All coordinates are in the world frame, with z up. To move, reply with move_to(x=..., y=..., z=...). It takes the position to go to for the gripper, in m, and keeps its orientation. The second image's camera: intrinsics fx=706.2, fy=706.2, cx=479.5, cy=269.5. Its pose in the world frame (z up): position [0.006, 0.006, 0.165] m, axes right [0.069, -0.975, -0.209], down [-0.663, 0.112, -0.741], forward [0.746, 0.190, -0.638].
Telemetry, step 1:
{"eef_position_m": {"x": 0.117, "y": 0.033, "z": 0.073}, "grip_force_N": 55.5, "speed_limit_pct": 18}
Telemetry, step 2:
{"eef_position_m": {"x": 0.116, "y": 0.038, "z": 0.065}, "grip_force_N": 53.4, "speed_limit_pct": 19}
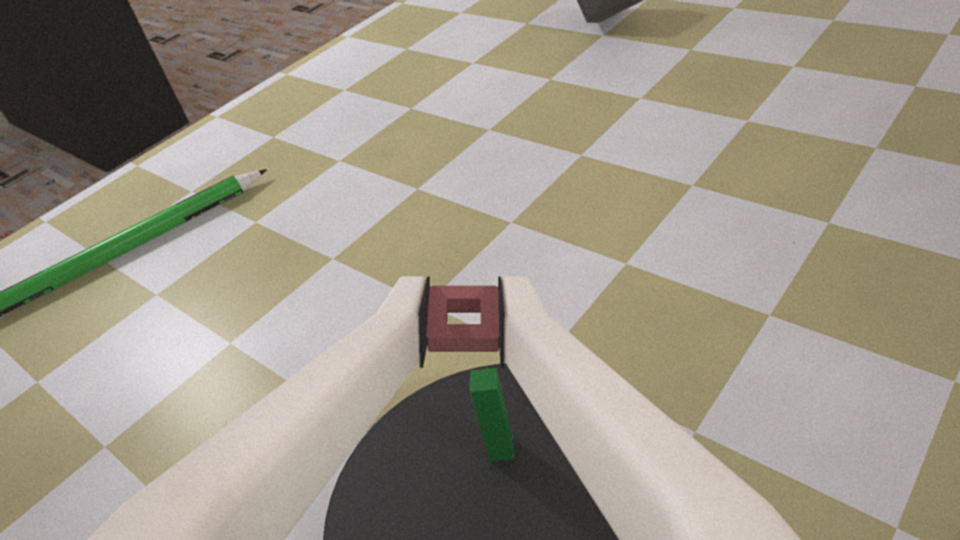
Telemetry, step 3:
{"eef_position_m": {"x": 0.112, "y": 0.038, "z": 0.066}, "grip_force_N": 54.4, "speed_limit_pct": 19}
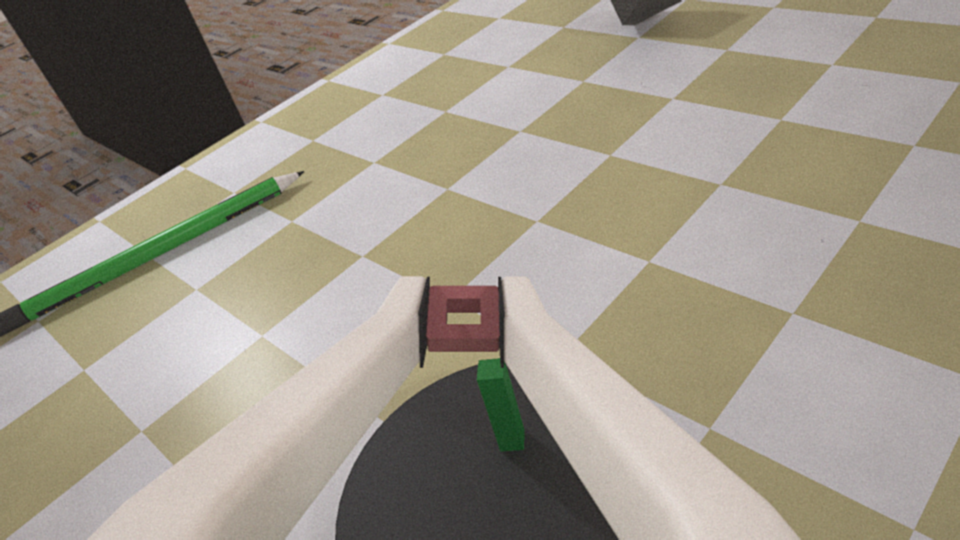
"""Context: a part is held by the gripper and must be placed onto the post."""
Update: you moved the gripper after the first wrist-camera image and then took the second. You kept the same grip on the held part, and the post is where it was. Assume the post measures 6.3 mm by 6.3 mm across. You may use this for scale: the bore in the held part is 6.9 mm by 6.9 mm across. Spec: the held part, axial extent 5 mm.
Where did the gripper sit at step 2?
{"x": 0.116, "y": 0.038, "z": 0.065}
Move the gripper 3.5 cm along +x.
move_to(x=0.147, y=0.038, z=0.066)
